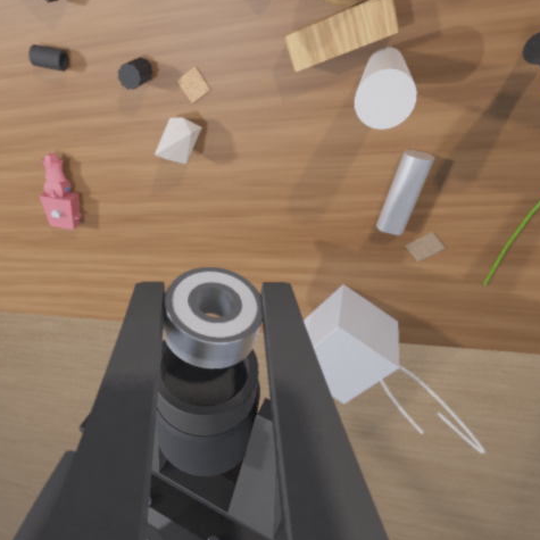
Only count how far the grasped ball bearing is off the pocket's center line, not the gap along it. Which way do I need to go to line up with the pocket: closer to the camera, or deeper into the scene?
Closer to the camera.

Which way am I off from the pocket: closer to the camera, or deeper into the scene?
Deeper into the scene.

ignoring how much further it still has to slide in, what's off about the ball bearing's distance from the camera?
it's too far

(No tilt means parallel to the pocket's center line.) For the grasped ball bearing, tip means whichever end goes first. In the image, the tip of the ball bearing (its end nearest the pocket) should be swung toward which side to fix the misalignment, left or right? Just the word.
right

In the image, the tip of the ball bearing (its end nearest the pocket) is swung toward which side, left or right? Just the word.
left

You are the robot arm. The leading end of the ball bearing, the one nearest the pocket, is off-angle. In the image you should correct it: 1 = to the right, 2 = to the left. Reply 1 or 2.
1

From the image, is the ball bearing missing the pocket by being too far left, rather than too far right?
No

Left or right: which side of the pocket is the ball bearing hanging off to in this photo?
right
